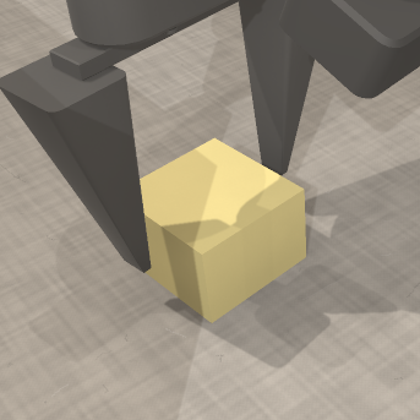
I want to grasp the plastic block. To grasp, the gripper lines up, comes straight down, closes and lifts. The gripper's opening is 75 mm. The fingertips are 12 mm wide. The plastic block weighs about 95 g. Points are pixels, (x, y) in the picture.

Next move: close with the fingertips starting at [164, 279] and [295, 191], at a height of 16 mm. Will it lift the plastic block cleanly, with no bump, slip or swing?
Yes.
